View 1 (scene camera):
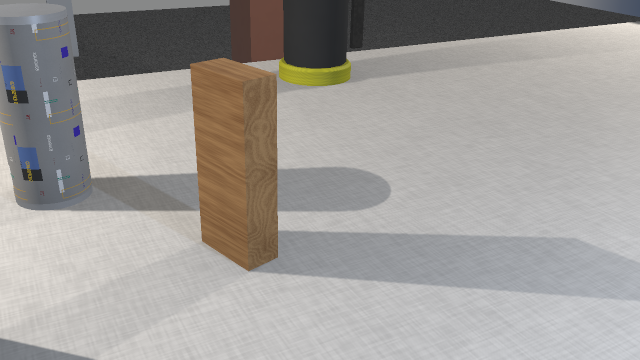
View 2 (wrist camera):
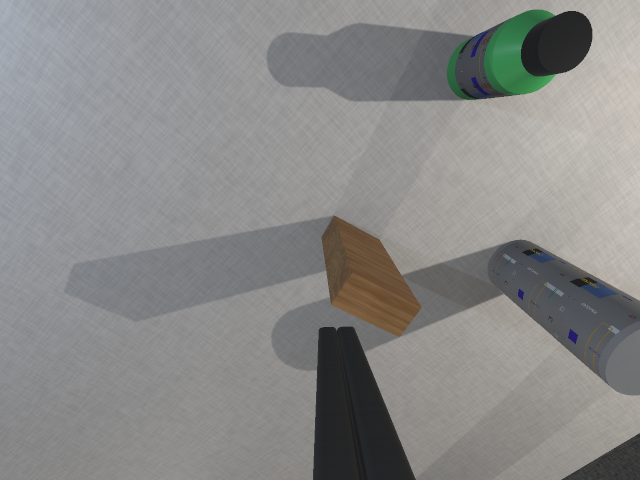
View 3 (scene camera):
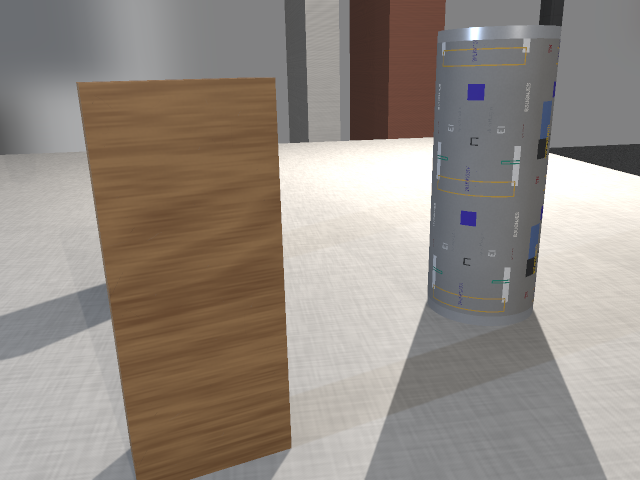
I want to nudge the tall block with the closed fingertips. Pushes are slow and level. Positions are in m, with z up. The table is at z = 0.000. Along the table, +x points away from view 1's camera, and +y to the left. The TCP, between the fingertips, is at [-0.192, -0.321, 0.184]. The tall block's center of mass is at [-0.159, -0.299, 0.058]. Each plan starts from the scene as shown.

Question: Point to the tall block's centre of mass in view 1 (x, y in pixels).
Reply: [236, 164]

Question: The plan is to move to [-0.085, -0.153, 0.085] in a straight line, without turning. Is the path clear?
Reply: No.

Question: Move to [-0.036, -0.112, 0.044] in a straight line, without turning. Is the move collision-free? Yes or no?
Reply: No
